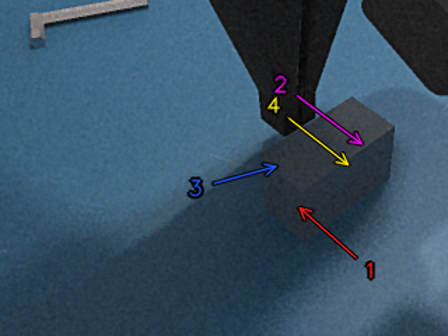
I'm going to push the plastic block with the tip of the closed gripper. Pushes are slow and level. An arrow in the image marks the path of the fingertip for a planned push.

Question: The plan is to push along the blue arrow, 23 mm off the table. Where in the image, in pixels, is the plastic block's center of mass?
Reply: (328, 167)

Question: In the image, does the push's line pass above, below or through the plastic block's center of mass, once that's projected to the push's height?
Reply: Through it

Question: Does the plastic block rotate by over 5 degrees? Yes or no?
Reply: No
